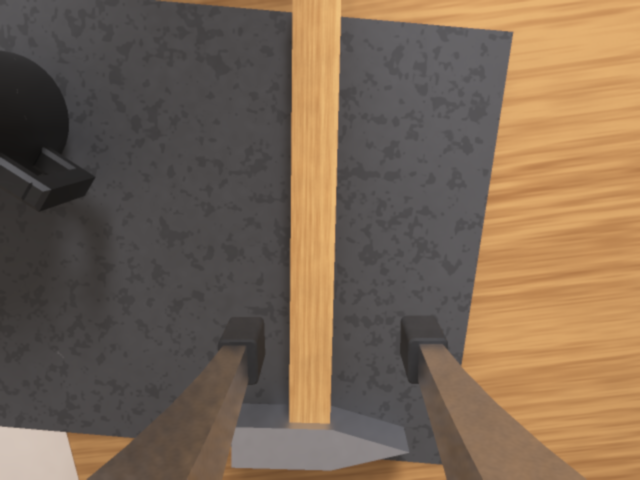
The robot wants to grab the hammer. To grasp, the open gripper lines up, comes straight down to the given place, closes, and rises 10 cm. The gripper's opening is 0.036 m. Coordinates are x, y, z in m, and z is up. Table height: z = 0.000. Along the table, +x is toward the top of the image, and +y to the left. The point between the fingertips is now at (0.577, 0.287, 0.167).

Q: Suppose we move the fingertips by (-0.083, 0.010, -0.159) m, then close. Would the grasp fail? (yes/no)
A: no

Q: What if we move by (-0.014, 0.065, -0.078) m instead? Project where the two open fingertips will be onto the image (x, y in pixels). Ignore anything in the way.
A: (129, 292) and (216, 291)

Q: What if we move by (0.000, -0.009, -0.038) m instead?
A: (304, 291) and (412, 290)

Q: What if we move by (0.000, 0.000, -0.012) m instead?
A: (269, 320) and (394, 319)

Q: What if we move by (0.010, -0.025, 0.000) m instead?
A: (359, 301) and (497, 300)
